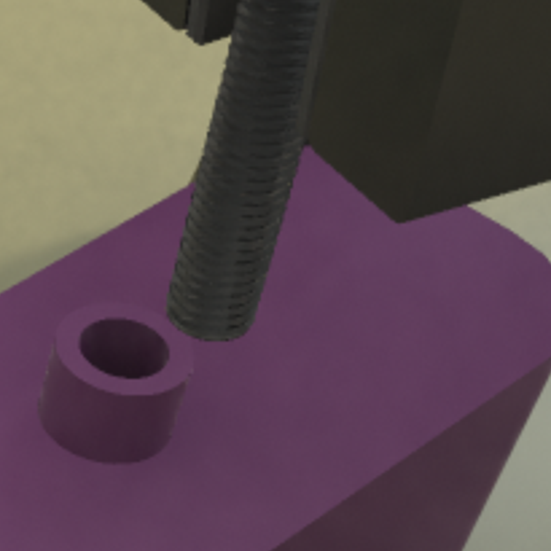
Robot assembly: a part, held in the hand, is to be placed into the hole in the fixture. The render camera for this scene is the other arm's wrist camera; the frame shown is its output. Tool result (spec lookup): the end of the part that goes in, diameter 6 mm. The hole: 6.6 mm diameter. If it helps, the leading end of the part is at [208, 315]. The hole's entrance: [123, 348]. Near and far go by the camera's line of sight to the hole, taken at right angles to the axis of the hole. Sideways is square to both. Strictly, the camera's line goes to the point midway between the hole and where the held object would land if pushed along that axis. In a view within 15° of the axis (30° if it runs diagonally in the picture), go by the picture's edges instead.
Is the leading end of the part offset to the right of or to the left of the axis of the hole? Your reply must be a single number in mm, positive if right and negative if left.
4.9
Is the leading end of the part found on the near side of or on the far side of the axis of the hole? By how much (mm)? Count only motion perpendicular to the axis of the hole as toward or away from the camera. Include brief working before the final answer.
Tip at [208, 315], hole at [123, 348]
Gap along the axis ≈ 9.6 mm
Pushed straight in, it lands at [178, 409]
Its miss has a component of 45.9 px to the near side
Scale that way ≈ 9.11 px/mm
Offset = 45.9 / 9.11 = 5.0 mm
So: 5.0 mm to the near side
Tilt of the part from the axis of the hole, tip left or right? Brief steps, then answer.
Tip at [208, 315]
20 mm back along its center line: [269, 84]
If it were straight, that would be at [281, 84]
The difference has a component of 11.4 px left
At about 17.03 px/mm, that's 11.4 / 17.03 = 0.7 mm
Its rear end leans asin(0.7 / 20) = 2° that way, so its tip points right
So: right
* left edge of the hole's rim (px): [79, 336]
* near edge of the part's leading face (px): [201, 341]
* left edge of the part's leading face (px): [165, 305]
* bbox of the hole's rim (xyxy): [78, 318, 169, 378]
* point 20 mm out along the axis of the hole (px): [181, 140]
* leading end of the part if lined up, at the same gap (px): [150, 253]
